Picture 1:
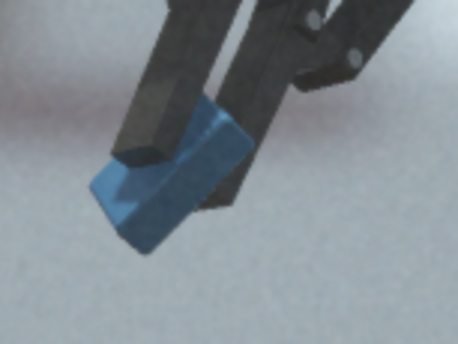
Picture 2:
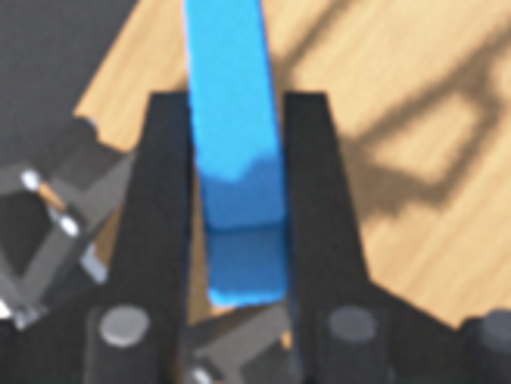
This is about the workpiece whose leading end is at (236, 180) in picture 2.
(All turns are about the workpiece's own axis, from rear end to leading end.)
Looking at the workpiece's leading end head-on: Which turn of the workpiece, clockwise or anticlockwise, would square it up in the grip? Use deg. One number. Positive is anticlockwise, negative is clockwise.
6

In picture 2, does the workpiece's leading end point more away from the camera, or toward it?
away

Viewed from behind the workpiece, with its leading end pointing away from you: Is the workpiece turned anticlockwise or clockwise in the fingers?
anticlockwise
